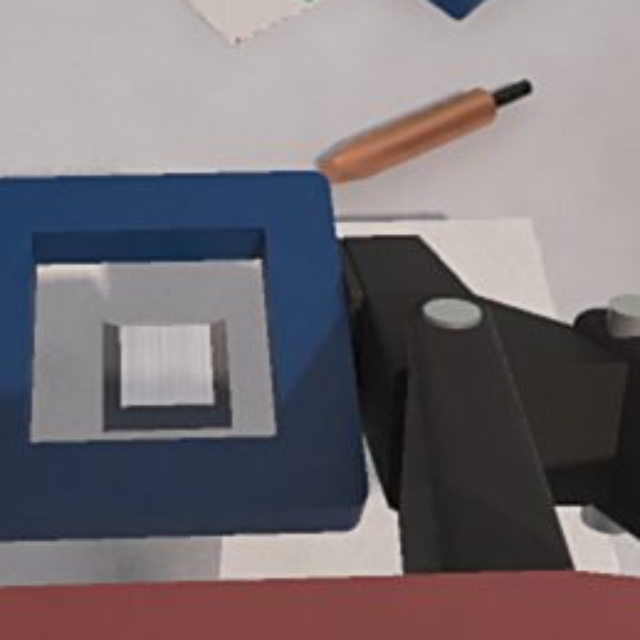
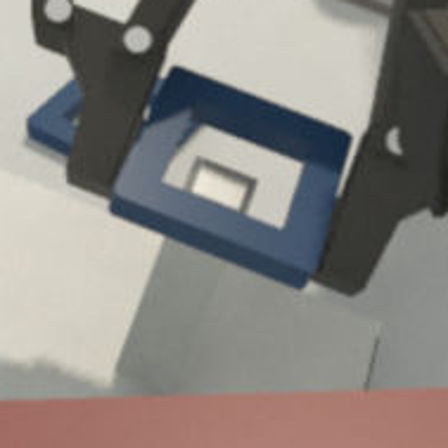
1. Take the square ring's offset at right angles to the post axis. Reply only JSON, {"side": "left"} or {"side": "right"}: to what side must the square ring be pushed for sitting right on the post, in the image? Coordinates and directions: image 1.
{"side": "right"}
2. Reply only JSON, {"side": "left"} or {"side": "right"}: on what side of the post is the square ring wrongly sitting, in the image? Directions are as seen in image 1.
{"side": "left"}
